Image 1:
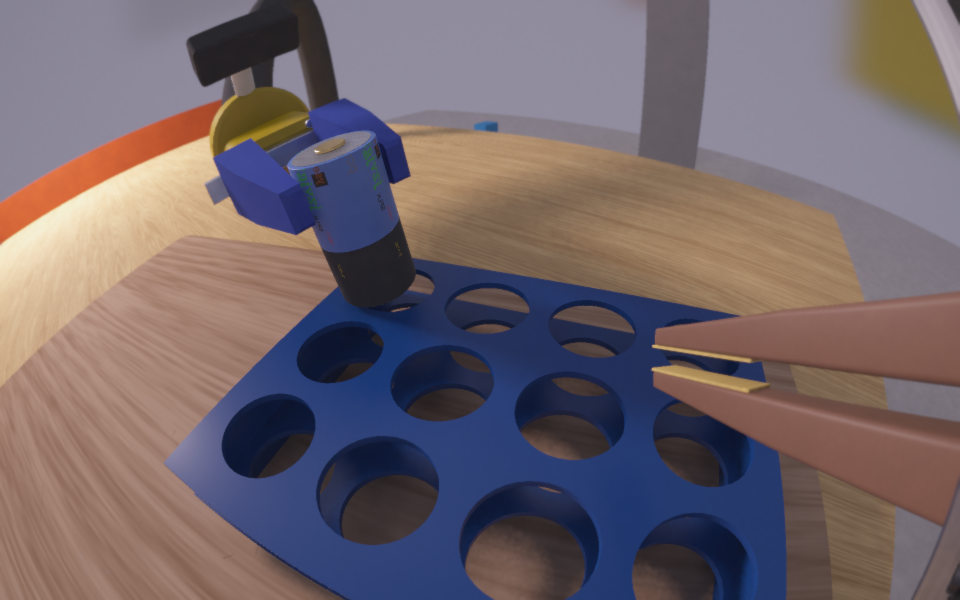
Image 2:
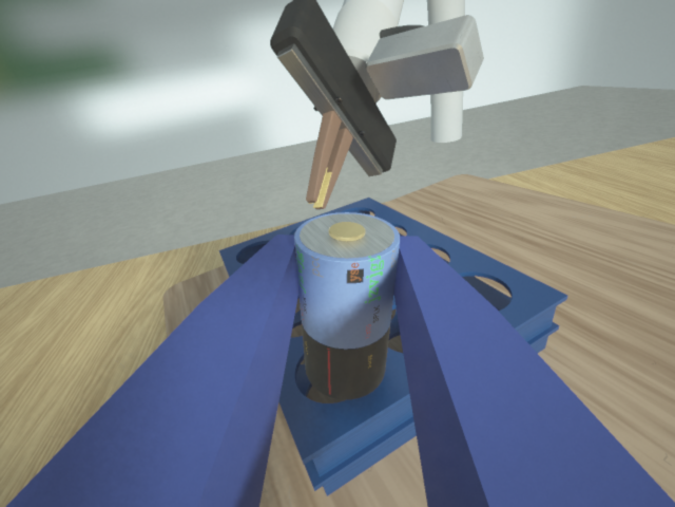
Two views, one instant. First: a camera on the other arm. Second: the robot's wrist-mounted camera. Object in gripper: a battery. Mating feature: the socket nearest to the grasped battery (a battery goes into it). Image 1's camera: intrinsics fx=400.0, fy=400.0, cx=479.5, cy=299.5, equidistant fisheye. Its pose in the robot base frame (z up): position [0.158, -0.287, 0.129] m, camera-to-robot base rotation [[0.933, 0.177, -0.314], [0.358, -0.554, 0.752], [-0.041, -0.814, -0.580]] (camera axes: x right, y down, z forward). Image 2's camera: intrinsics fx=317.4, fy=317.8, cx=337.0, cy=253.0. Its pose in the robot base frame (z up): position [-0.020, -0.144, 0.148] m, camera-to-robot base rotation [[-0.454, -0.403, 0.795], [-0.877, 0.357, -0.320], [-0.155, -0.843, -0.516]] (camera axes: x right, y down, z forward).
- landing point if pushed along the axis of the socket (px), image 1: [380, 291]
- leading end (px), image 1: [378, 281]
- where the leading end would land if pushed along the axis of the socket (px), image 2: [346, 371]
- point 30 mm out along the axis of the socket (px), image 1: [385, 225]
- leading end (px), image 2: [345, 364]
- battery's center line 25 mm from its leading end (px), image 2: [345, 318]
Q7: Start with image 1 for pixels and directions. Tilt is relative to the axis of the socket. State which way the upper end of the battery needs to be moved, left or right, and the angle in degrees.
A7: Right, 8 degrees
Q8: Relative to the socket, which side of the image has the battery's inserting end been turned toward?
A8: Right
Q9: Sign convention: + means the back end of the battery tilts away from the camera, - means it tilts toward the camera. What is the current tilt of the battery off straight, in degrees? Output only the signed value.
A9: -4
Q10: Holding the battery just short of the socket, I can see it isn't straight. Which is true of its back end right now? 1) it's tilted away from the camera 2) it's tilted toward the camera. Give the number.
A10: 2
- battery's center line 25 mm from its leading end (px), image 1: [360, 232]
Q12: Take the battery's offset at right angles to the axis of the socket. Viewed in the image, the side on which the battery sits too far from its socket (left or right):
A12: Left
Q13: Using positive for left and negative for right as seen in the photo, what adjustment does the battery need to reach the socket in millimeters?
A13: -6.8 mm
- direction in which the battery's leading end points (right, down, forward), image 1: [0.15, 0.74, 0.66]
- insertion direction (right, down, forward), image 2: [0.16, 0.84, 0.52]
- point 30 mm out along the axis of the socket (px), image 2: [320, 316]
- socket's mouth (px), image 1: [396, 288]
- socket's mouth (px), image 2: [332, 367]
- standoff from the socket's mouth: 5.0 mm
